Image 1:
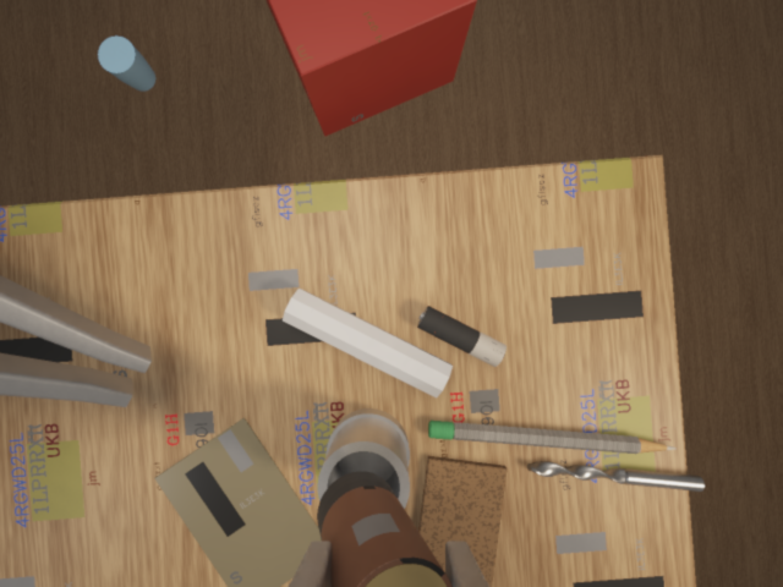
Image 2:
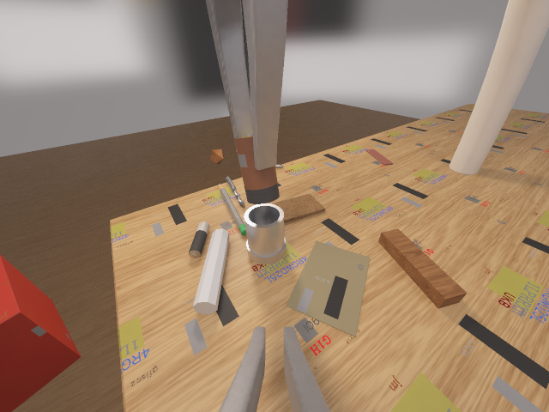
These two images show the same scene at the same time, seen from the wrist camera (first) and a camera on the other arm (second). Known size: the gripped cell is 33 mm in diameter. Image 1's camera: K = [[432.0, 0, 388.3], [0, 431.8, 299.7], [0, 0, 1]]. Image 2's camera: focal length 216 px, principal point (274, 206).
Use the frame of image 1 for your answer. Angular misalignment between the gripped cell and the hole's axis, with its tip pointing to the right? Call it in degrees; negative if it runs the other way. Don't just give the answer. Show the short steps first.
Tip at (357, 510)
30 mm back along its center line: (374, 552)
If it were straight, that would be at (350, 553)
The difference has a component of 23.8 px to the right
At about 2.9 px/mm, that's 23.8 / 2.9 = 8.2 mm
Its rear end leans asin(8.2 / 30) = 16° that way, so its tip points to the left
Answer: -16
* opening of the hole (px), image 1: (363, 487)
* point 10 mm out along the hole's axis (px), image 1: (362, 497)
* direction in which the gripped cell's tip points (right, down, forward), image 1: [-0.27, -0.02, 0.96]
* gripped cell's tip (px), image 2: (263, 198)
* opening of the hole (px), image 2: (264, 214)
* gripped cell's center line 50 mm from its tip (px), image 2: (254, 147)
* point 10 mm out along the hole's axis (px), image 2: (263, 207)
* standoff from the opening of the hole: 22.1 mm
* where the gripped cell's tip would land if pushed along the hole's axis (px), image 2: (264, 215)
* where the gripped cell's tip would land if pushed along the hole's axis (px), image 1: (360, 487)
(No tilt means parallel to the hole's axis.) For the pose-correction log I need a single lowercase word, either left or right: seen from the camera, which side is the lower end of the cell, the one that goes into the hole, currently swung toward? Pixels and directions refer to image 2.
right
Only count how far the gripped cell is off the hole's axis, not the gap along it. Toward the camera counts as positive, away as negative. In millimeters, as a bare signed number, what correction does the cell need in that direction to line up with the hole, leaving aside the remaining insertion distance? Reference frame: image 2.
-1.3
